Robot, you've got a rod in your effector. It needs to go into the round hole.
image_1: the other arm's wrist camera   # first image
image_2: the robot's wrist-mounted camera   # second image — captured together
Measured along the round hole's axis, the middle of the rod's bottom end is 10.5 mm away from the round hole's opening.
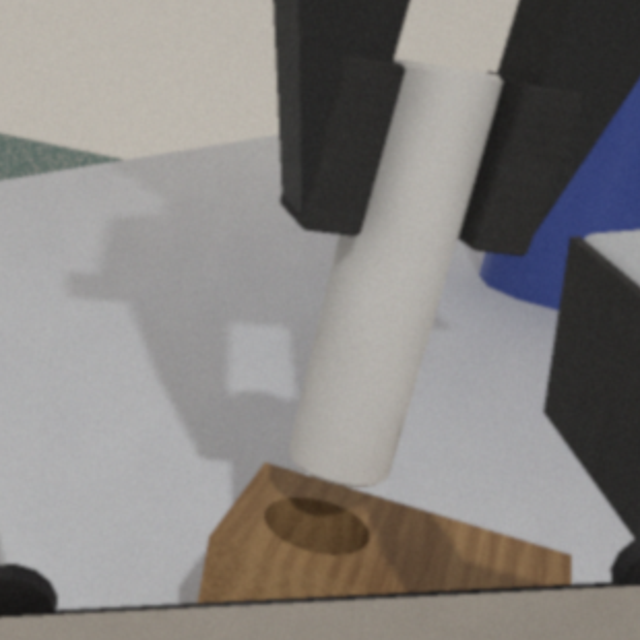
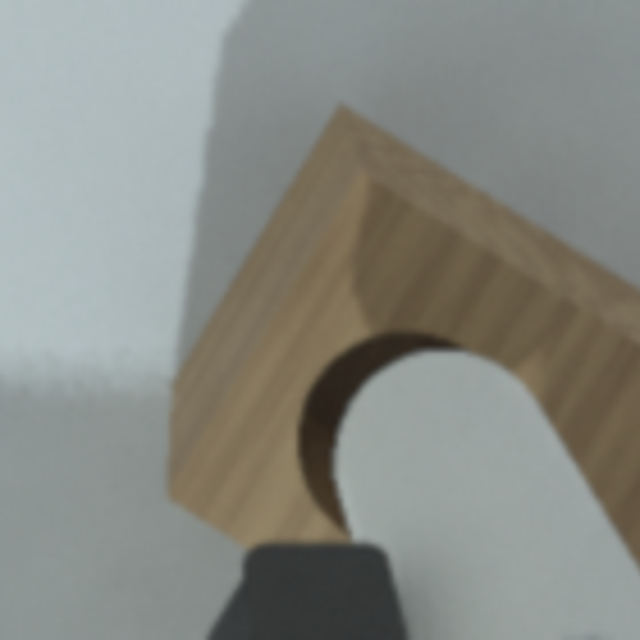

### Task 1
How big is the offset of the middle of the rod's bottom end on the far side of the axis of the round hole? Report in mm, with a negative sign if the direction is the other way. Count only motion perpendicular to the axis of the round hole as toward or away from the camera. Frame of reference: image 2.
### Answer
-1
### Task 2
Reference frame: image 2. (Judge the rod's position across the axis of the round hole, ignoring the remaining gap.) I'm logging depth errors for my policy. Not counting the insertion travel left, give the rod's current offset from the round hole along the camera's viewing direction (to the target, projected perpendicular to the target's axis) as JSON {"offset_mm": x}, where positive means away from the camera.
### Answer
{"offset_mm": -1}
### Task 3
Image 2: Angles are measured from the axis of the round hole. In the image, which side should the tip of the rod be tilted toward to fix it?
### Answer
Right
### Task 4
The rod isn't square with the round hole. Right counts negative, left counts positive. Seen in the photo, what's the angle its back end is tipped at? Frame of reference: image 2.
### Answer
-2°
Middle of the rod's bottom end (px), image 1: [337, 464]
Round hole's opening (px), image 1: [316, 524]
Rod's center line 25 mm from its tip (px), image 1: [375, 320]
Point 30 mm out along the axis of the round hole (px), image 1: [355, 357]
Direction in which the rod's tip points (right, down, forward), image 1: [-0.15, 0.91, 0.39]
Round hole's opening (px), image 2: [406, 442]
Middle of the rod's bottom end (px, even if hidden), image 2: [443, 459]
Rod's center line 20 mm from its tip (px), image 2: [481, 545]
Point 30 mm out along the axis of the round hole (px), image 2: [442, 576]
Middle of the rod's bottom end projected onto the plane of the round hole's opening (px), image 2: [431, 419]
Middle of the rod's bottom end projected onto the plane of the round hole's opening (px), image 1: [324, 519]
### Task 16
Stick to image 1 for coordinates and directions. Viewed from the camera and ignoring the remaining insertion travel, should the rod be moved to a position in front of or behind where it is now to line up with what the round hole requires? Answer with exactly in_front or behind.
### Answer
in_front
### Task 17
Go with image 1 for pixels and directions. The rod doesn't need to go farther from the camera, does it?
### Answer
No, it doesn't.
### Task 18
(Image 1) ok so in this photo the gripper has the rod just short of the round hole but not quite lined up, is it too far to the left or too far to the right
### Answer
too far to the right
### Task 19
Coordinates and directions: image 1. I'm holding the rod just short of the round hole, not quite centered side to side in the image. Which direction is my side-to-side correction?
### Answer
Leftward.
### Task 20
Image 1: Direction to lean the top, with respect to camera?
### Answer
Toward the camera.
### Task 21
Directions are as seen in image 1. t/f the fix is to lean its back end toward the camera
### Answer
true
